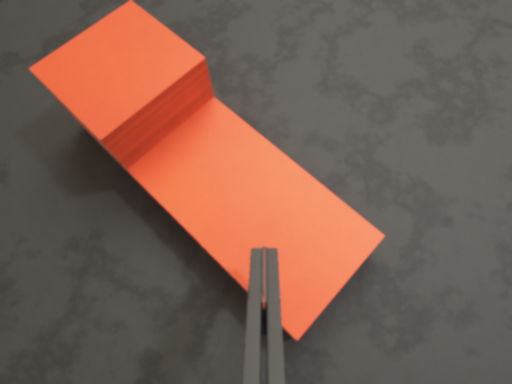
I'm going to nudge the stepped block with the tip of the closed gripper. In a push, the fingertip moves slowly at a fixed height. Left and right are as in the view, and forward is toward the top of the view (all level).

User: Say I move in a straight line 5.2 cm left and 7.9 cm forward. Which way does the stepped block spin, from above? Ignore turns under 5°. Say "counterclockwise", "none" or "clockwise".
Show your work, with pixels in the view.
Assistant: The push goes from (264, 261) to (143, 77).
In the view, it goes mostly up.
The center of mass is at (186, 145). Projected to the push's height, it's at (176, 122).
The push's line passes through the center of mass.
Pushing up, through the center of mass, slides it with almost no turn.
Answer: none

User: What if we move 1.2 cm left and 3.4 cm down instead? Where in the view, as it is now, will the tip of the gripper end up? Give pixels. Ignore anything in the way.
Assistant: (237, 274)

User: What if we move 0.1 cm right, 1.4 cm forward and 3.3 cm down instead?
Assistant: (265, 243)
